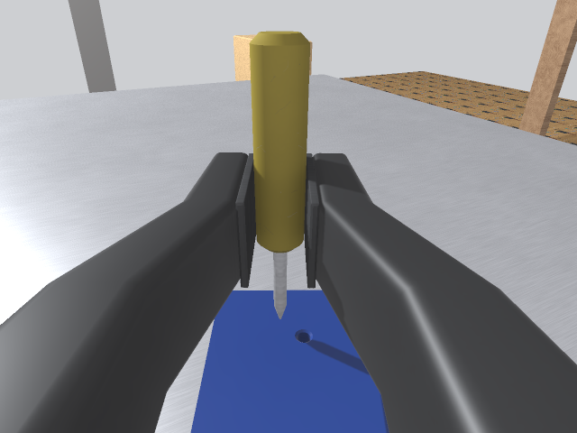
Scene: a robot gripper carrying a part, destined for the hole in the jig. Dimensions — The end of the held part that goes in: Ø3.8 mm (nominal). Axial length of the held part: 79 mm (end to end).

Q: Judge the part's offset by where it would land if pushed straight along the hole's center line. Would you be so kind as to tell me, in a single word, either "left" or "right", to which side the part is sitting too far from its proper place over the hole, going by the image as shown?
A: left
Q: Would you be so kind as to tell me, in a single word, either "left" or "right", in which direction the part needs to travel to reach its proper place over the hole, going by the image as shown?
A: right
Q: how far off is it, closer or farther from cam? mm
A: farther, 2.7 mm
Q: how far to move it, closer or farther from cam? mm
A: closer, 2.7 mm
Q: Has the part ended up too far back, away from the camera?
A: Yes
